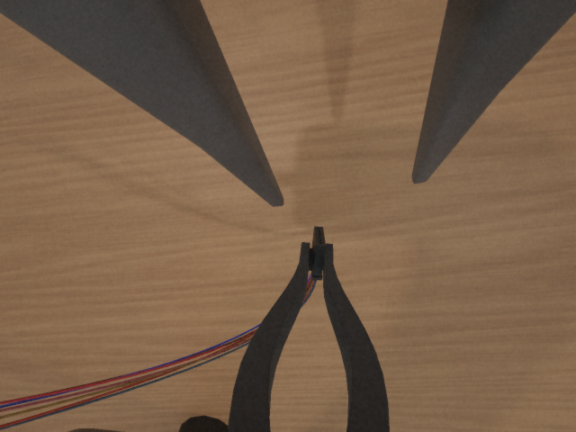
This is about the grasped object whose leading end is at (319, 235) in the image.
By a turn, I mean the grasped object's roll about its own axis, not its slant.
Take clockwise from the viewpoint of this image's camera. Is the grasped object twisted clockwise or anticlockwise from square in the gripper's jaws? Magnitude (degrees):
anticlockwise, 5°
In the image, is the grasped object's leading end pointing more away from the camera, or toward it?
toward
